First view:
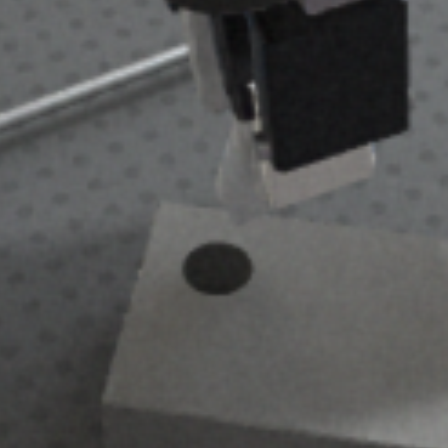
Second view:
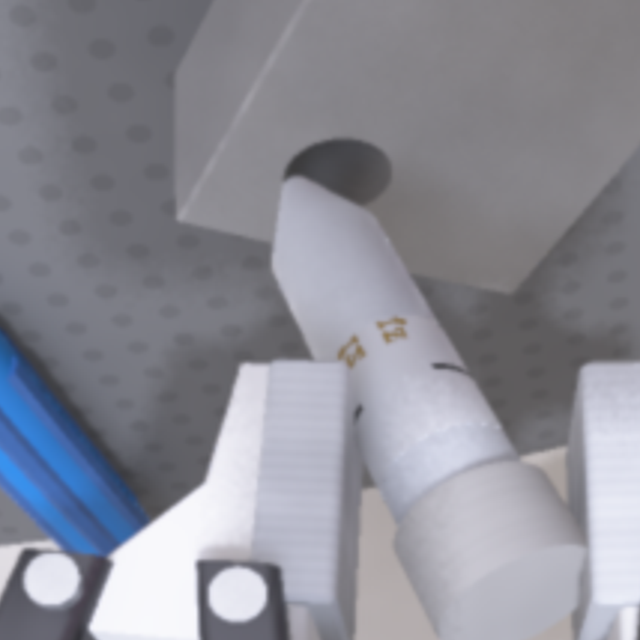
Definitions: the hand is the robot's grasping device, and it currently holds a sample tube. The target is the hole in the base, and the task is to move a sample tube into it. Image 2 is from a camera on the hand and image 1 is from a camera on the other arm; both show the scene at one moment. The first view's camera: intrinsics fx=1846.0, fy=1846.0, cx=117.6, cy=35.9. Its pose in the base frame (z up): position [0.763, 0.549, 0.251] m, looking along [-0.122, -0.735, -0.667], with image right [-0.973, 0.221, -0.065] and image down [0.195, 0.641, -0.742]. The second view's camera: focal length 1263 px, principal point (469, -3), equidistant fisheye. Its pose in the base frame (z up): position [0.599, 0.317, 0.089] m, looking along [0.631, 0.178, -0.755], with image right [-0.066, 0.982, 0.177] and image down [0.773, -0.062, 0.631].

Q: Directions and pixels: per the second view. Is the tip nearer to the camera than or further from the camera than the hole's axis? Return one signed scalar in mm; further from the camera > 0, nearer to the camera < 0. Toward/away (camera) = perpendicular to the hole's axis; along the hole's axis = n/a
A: -6
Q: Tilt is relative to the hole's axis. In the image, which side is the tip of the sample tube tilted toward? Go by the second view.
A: Left
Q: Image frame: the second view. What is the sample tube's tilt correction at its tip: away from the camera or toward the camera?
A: The tip needs 7° toward the camera.
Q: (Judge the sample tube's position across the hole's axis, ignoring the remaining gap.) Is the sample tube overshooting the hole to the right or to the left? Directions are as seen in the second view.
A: left
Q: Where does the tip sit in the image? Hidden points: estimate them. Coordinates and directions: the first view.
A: (238, 218)
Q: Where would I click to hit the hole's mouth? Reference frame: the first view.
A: (217, 268)
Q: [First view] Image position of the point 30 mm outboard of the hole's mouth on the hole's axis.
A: (212, 156)
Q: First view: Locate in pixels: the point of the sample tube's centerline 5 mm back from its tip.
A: (242, 204)
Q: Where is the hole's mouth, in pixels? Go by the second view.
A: (338, 176)
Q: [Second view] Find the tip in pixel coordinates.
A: (295, 187)
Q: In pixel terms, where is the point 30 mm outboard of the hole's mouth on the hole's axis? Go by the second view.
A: (369, 385)
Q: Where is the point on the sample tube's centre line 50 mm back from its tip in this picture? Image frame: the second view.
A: (480, 530)
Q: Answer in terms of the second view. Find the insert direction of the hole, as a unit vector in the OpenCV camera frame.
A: [-0.18, -0.63, 0.76]
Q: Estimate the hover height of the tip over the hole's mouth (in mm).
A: 6 mm
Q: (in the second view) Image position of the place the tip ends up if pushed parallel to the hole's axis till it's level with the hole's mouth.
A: (290, 147)
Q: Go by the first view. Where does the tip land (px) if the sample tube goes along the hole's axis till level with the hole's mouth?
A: (238, 240)
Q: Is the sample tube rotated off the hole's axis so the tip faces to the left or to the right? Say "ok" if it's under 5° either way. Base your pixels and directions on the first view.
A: left
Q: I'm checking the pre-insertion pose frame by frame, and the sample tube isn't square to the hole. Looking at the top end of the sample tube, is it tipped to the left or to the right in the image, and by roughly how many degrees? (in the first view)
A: To the right, about 11°
